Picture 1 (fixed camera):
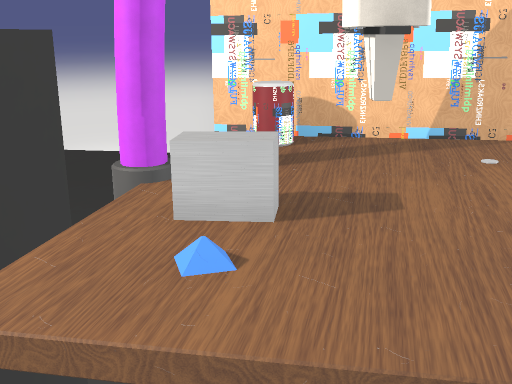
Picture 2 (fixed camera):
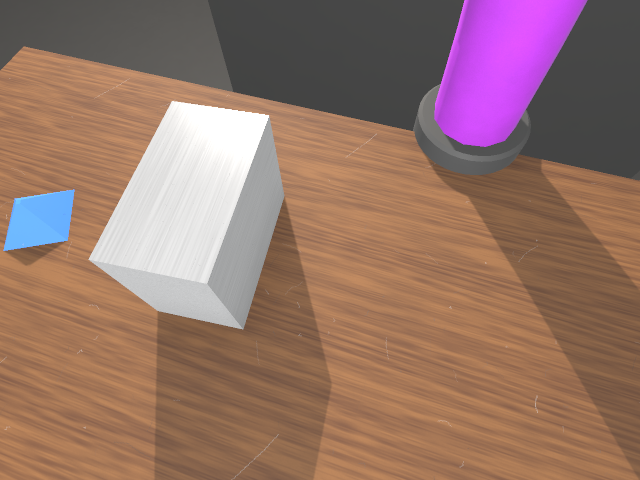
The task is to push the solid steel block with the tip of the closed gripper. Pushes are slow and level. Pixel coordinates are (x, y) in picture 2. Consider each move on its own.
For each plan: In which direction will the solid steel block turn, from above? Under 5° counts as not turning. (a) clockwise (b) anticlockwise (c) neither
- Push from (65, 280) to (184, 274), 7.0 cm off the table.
b
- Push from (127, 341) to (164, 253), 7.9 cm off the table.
c
